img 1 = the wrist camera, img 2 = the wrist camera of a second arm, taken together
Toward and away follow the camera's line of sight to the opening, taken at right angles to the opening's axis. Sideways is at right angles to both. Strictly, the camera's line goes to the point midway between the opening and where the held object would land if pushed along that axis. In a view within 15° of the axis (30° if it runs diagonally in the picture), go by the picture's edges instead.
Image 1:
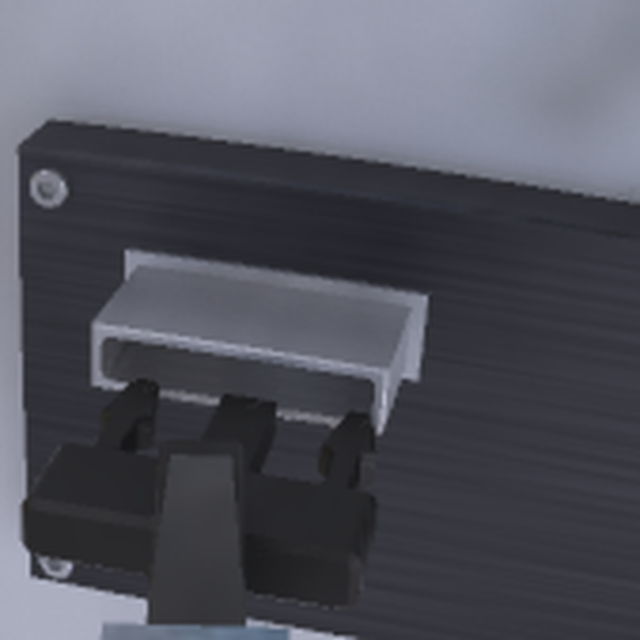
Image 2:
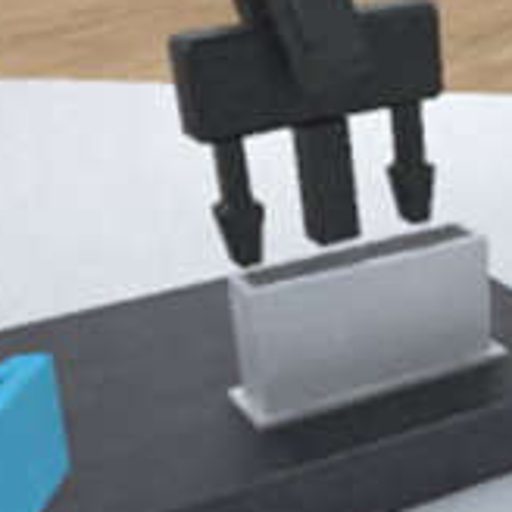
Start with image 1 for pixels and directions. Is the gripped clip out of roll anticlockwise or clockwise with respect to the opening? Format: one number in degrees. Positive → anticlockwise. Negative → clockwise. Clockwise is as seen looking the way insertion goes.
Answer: 0

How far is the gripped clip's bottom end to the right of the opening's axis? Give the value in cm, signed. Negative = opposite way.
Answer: 0.4

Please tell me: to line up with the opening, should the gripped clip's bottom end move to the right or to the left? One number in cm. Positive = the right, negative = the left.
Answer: -0.4

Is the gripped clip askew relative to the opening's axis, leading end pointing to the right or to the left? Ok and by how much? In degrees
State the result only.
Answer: Left, 1 degree

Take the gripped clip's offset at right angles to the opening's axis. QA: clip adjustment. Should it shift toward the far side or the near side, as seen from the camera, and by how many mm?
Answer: Near side, 3 mm

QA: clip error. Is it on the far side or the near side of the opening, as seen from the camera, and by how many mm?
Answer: Far side, 3 mm
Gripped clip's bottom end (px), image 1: [250, 413]
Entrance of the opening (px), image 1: [235, 379]
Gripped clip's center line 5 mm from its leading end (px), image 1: [241, 432]
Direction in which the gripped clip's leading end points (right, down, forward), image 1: [0.16, -0.53, 0.83]
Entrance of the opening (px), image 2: [361, 253]
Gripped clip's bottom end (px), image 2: [333, 239]
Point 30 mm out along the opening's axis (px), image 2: [344, 59]
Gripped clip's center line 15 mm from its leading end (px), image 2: [322, 146]
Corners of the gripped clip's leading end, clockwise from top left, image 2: [228, 259], [416, 212], [432, 220], [241, 269]
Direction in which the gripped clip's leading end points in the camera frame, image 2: [0.05, 0.88, 0.46]
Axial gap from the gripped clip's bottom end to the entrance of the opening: 0.2 cm
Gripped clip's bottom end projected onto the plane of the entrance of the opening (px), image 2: [334, 250]
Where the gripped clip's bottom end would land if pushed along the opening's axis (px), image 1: [253, 407]
